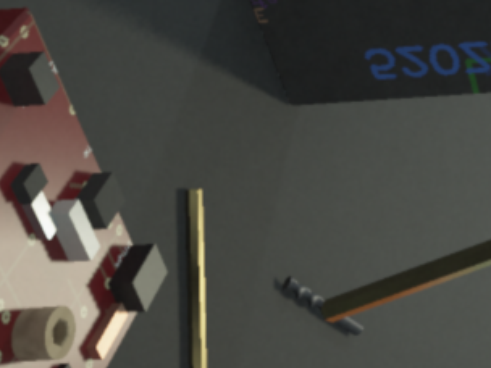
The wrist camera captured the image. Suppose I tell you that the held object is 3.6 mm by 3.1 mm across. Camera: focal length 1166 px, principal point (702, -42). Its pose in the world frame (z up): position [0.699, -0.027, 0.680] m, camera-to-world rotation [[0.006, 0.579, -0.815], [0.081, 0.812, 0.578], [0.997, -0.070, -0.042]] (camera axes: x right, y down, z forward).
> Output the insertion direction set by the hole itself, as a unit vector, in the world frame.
[0.00, 0.00, -1.00]

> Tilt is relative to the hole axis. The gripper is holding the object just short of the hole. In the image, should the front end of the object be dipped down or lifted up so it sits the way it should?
up

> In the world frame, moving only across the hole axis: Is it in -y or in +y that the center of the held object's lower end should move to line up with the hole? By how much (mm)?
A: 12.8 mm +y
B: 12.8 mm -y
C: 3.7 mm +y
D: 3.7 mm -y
C

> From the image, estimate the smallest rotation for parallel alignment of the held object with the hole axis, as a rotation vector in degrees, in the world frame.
[-20, 3, 0]

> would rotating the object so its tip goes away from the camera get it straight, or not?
no

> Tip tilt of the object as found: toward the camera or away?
As found, the tip is tilted 14° away from the camera.

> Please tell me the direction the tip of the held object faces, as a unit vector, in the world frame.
[0.05, 0.34, -0.94]

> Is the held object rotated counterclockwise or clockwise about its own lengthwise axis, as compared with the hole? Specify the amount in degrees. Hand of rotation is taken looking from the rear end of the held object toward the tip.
Can't tell exactly from this view: somewhere between 22° clockwise and 6° counterclockwise. A closer look or another angle would help.

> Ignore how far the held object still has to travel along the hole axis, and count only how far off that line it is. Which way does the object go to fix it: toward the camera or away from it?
Away from the camera, 4.0 mm.

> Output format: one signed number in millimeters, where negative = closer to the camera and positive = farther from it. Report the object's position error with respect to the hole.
-4.0

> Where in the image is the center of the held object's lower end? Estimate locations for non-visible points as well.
(327, 311)

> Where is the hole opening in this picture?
(60, 332)

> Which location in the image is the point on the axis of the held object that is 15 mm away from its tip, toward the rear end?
(411, 280)

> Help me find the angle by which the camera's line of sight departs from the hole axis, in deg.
59

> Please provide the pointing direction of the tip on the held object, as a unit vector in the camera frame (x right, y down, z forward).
[-0.91, 0.37, 0.19]

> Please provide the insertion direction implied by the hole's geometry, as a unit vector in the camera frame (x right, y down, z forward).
[-1.00, 0.07, 0.04]

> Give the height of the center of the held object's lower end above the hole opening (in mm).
44.3

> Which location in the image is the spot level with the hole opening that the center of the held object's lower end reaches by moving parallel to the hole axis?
(45, 327)

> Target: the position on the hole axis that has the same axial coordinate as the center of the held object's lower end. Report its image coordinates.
(336, 316)
